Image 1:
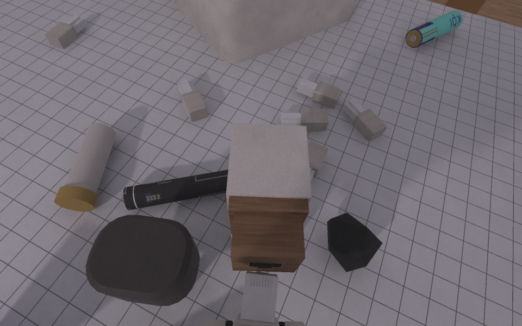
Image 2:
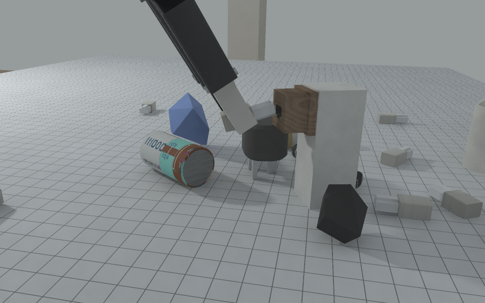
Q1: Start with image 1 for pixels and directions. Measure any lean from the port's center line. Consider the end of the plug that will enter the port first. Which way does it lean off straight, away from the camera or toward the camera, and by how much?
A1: Toward the camera, 16°

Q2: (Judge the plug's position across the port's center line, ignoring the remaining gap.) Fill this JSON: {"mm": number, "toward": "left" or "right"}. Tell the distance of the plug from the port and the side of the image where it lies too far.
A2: {"mm": 1.3, "toward": "left"}

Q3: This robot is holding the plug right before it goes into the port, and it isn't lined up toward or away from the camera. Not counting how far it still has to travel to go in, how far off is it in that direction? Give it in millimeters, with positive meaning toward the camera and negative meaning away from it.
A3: +2.9 mm

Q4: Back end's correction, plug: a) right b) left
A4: a
